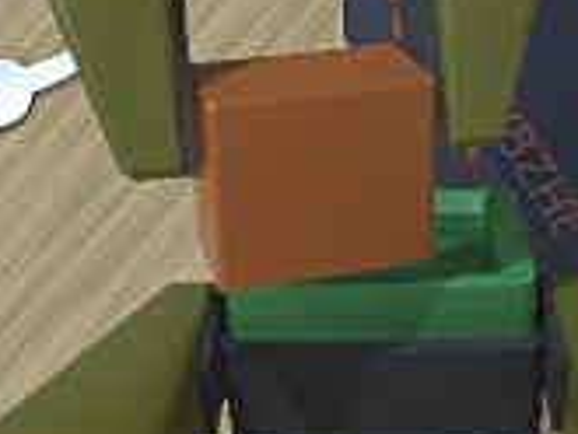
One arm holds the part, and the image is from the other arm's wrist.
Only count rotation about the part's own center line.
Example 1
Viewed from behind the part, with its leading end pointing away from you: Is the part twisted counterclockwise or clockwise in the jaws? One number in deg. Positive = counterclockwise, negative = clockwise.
4
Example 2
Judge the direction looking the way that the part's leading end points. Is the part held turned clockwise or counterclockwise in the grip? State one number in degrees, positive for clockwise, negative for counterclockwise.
-4
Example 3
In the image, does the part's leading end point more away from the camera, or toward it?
away
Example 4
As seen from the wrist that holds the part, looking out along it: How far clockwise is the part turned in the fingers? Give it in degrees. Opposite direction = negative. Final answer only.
-4
